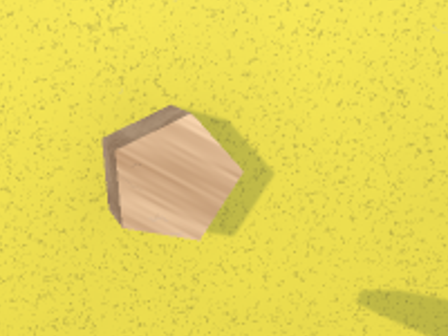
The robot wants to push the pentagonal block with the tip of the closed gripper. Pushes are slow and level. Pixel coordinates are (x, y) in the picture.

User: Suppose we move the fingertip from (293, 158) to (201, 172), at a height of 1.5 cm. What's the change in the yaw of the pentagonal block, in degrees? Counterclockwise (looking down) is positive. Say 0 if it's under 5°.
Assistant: 0
